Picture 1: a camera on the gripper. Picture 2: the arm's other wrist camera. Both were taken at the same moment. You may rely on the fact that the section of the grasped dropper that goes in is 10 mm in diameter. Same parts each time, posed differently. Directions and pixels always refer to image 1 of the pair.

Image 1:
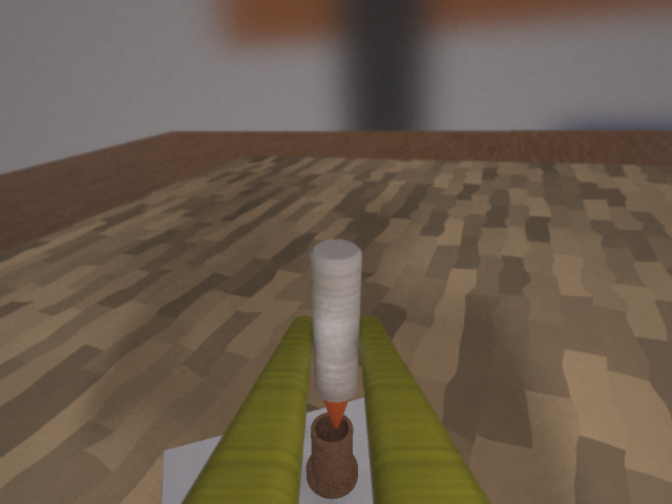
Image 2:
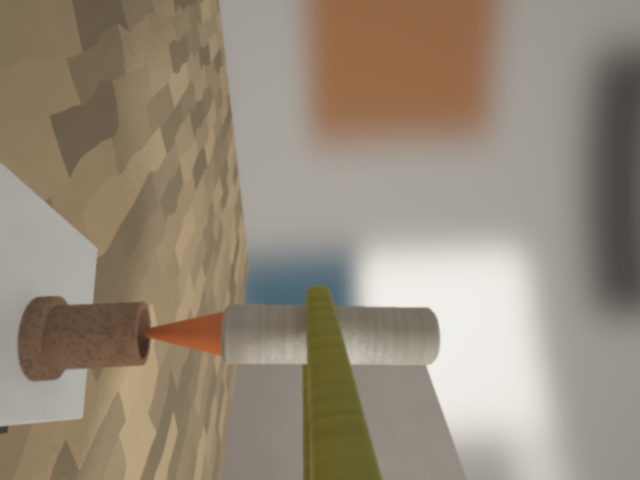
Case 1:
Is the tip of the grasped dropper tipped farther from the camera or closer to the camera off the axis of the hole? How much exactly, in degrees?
3.8 degrees farther

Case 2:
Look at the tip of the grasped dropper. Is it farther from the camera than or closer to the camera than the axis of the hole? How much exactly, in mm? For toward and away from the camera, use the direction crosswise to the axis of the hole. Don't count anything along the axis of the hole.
1 mm farther

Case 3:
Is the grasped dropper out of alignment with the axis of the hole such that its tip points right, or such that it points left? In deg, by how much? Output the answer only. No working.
0.1 degrees right
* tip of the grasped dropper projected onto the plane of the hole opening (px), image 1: (336, 426)
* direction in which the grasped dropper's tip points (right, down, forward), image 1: [0.00, 0.88, 0.47]
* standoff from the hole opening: 0 mm

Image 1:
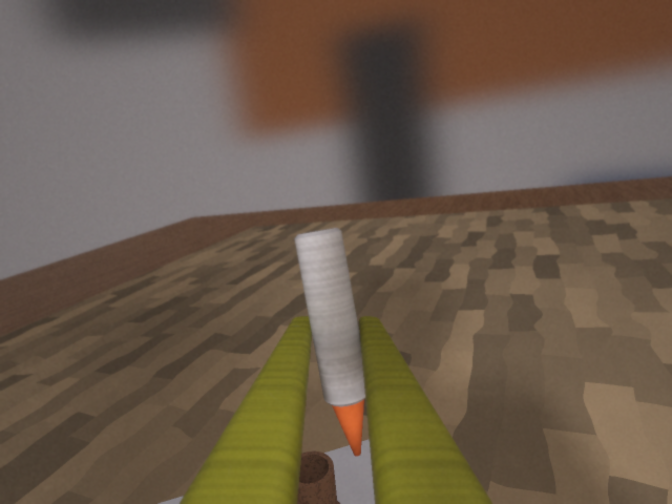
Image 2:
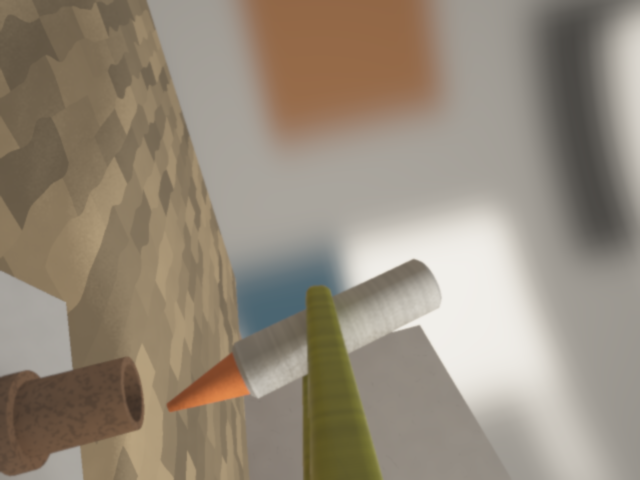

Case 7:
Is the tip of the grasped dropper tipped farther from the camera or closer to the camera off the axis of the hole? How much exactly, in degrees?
10.4 degrees closer

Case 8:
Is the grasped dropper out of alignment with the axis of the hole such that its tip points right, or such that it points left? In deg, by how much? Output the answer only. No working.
4.5 degrees right
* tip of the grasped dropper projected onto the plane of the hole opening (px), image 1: (358, 463)
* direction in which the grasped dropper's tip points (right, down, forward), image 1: [0.17, 0.98, 0.07]
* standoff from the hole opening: 3 mm

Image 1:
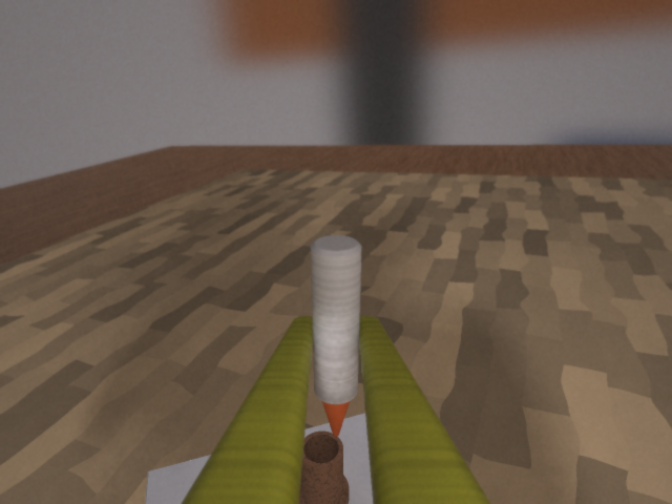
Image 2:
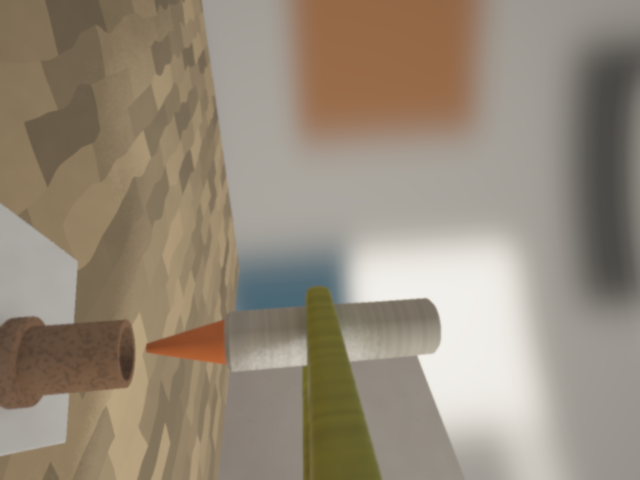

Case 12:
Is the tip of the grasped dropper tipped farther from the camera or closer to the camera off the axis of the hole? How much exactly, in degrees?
0.0 degrees

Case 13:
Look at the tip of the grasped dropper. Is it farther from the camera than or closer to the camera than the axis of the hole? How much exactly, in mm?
3 mm farther

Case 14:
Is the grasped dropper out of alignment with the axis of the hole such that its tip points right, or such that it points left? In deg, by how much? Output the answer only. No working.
0.0 degrees
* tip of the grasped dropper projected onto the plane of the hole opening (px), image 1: (336, 440)
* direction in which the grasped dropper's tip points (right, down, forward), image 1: [0.00, 0.92, 0.38]
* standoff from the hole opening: 3 mm

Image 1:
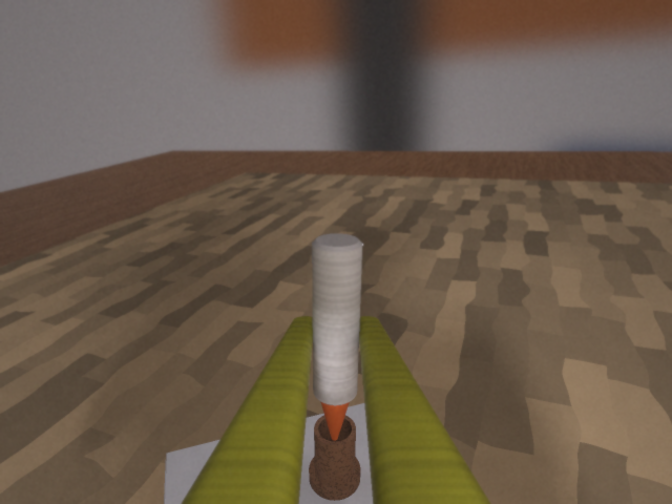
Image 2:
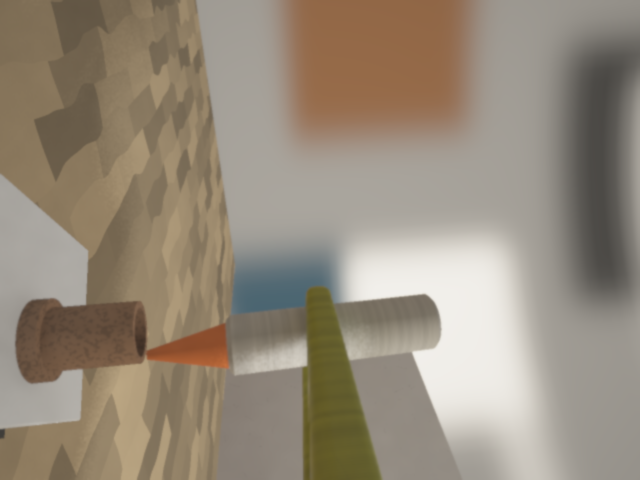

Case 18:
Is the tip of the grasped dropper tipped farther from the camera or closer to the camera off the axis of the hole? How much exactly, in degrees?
2.1 degrees closer

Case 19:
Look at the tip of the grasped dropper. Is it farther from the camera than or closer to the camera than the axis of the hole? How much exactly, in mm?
6 mm closer

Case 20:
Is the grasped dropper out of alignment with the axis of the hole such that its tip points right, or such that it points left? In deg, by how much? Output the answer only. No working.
0.4 degrees left
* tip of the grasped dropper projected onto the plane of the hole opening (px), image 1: (334, 442)
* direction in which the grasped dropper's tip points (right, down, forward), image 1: [-0.01, 0.94, 0.33]
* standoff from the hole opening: 2 mm

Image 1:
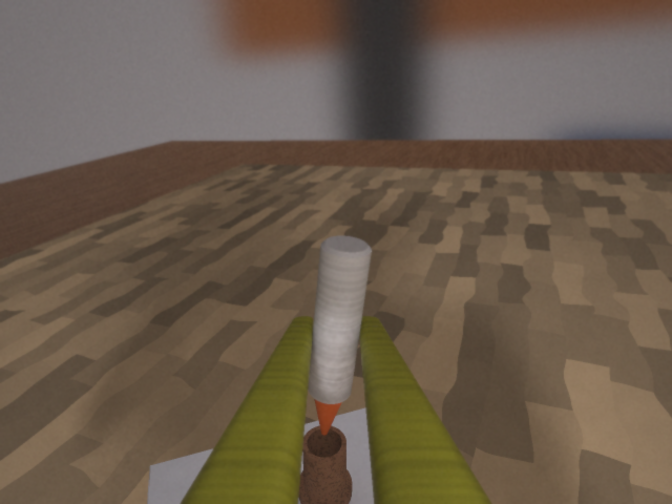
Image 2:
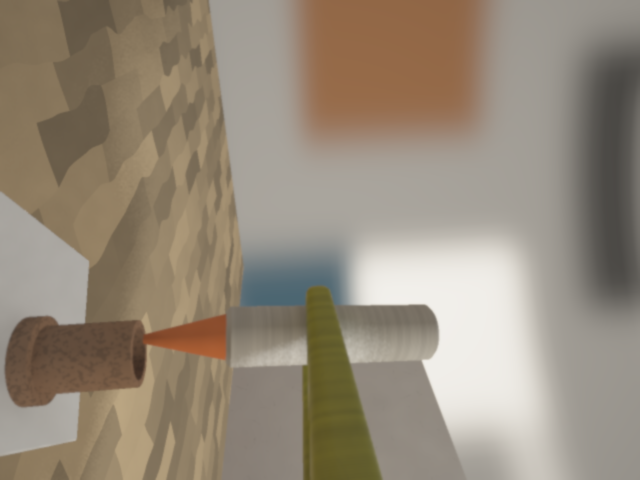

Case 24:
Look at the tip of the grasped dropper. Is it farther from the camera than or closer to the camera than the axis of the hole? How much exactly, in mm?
3 mm farther

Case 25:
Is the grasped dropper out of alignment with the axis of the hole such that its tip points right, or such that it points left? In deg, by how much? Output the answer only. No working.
5.7 degrees left
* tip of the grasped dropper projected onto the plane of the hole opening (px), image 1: (324, 434)
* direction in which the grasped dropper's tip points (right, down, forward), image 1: [-0.10, 0.92, 0.39]
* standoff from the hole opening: 1 mm
